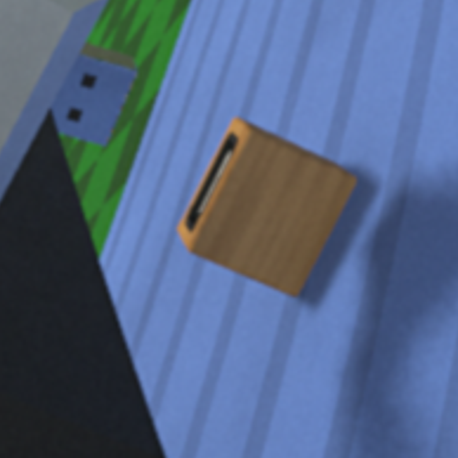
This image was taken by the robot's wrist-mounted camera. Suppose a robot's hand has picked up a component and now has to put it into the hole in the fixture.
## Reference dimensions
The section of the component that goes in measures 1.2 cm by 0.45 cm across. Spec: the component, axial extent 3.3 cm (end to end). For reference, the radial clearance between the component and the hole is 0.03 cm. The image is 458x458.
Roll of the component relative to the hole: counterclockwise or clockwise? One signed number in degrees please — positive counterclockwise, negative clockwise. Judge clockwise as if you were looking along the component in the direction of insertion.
-17

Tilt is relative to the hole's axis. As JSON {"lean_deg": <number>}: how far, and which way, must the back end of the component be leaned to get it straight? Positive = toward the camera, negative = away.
{"lean_deg": -6}

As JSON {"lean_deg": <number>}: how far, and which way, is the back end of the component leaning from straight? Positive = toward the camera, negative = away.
{"lean_deg": 6}

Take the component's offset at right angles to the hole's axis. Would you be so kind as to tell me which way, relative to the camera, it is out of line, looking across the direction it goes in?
Toward the camera

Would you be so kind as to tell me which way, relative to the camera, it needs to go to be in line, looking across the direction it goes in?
Away from the camera

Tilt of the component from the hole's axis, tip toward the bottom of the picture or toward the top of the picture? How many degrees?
9 deg up

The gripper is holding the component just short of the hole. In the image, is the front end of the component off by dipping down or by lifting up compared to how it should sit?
up
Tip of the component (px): x=120, y=102
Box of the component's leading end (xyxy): [102, 56, 138, 147]
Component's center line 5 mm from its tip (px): x=85, y=91

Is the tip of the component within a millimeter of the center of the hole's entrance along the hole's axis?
No
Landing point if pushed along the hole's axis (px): x=230, y=154
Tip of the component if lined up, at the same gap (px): x=102, y=130
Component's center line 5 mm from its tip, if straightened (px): x=86, y=85
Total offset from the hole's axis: 0.0055 m
